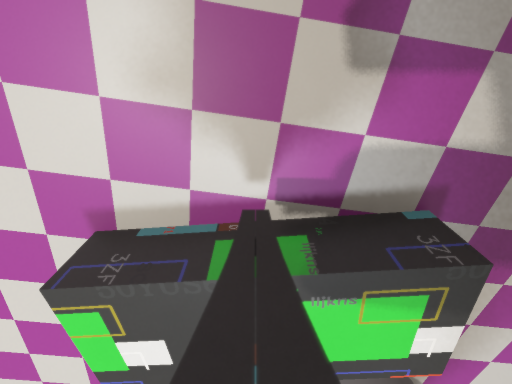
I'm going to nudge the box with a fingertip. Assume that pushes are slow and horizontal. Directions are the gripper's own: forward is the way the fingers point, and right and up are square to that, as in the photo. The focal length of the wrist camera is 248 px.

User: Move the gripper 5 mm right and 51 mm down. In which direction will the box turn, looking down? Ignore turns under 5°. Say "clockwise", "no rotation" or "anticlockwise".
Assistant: no rotation

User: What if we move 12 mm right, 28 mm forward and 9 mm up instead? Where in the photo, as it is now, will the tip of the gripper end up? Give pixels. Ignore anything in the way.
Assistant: [278, 180]

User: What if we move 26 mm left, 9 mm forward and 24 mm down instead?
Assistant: [205, 252]

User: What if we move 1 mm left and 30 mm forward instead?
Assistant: [253, 193]

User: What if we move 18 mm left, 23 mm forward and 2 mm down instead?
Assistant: [222, 202]

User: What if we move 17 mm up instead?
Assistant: [254, 190]
